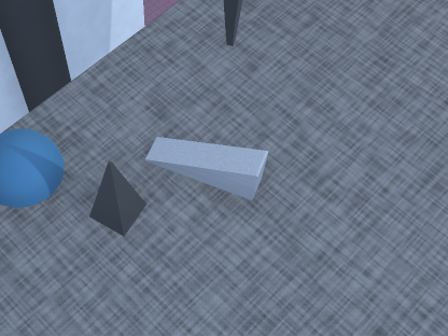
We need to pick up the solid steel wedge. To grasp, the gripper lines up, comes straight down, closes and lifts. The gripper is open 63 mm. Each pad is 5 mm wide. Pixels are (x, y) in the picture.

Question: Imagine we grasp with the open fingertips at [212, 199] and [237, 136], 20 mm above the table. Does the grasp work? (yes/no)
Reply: yes
